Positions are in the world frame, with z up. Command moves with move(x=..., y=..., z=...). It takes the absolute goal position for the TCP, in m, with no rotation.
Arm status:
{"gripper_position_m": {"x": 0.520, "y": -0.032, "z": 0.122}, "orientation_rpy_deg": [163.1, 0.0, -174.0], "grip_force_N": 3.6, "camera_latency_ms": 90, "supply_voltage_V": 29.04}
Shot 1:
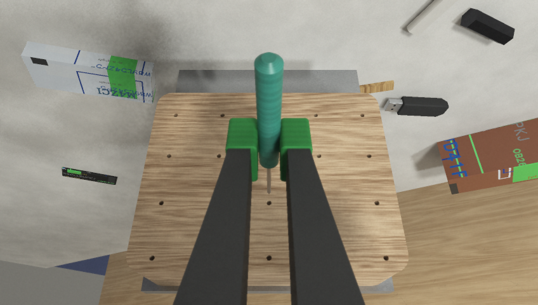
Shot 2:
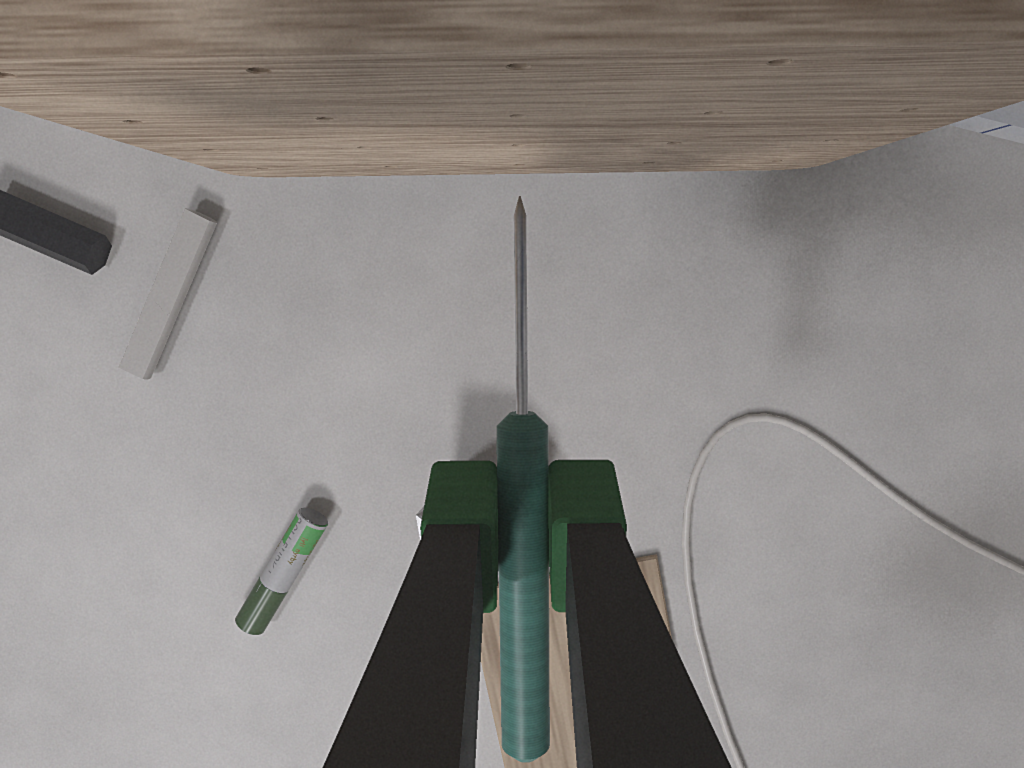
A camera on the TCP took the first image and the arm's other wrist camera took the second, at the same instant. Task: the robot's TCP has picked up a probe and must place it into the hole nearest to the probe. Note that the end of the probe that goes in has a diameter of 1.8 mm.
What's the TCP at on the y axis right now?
-0.032 m
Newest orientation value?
[163.1, 0.0, -174.0]
